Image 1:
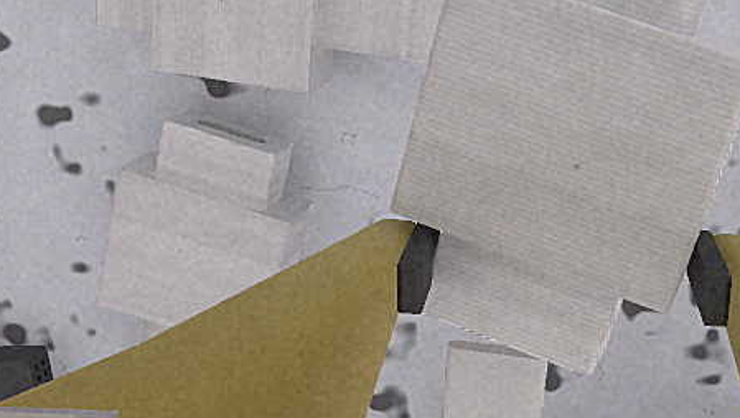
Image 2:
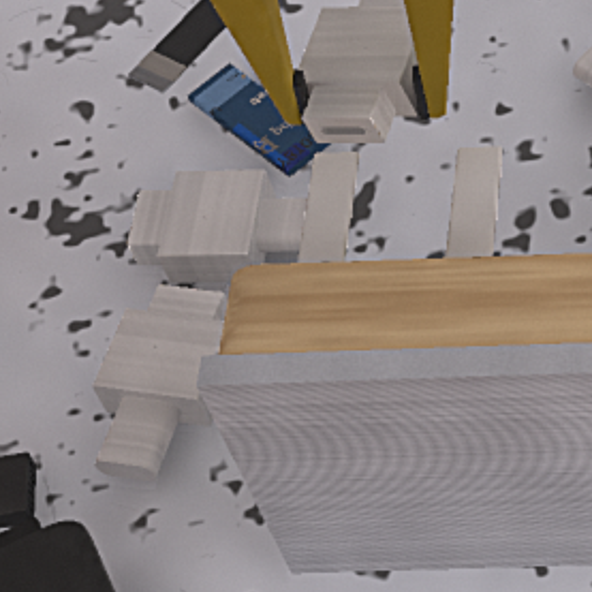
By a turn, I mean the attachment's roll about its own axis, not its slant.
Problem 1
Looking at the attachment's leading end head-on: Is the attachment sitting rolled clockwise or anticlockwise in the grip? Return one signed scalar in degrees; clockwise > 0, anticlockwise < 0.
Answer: -13
